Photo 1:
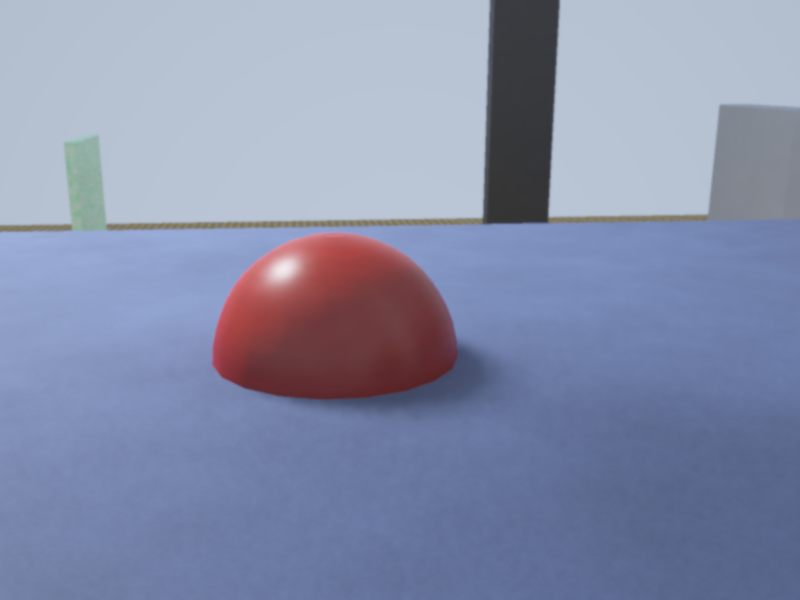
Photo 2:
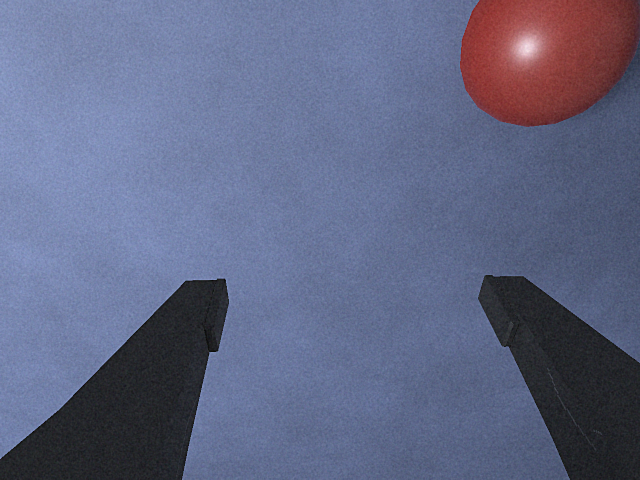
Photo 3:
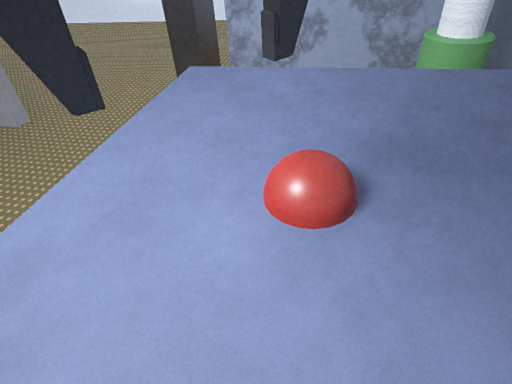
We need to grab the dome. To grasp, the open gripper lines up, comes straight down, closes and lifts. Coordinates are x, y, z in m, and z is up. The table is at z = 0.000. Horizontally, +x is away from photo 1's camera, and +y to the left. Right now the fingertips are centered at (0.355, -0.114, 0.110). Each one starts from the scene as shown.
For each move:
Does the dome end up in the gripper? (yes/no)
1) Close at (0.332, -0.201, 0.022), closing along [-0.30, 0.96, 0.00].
no
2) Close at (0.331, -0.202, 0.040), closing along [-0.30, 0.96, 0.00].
no
